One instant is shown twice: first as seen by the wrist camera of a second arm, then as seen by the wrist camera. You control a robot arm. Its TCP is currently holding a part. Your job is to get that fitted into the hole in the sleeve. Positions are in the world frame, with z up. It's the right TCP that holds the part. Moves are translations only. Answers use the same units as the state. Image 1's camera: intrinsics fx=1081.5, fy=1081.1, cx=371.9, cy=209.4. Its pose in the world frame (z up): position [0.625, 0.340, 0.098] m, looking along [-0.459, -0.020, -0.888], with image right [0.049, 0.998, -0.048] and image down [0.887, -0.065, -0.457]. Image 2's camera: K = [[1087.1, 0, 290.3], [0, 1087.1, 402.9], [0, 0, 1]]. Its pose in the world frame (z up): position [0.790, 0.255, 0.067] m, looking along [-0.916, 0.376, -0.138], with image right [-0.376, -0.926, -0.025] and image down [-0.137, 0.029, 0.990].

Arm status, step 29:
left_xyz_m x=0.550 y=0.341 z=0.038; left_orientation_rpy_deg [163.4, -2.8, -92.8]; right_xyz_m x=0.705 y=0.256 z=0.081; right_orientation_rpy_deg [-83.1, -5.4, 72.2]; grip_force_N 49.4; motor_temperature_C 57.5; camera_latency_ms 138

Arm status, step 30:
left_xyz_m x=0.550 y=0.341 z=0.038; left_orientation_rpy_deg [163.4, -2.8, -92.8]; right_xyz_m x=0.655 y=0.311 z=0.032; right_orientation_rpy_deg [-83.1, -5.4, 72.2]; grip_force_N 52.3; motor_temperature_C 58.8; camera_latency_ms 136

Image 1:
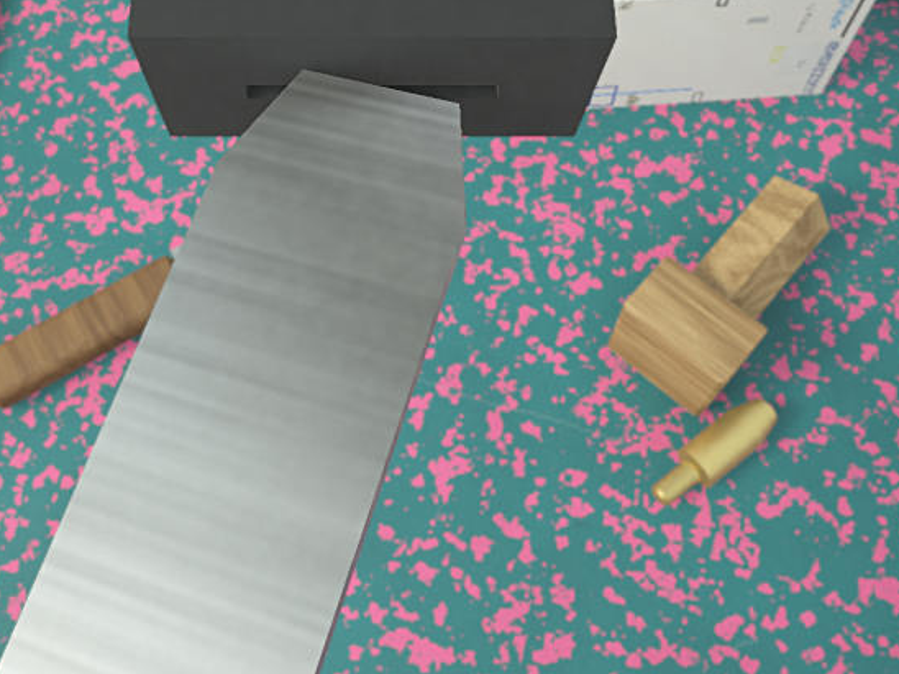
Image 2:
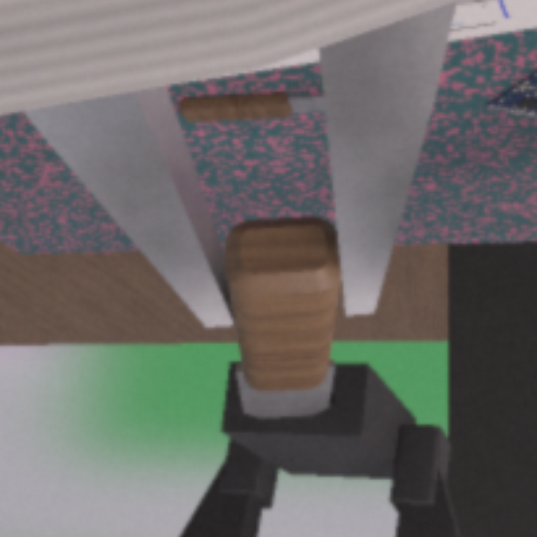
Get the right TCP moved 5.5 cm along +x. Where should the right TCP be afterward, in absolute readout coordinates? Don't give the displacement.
x=0.710 y=0.311 z=0.032
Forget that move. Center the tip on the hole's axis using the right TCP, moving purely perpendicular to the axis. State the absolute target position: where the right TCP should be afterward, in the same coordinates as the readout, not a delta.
x=0.654 y=0.310 z=0.028
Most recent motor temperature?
58.8 C
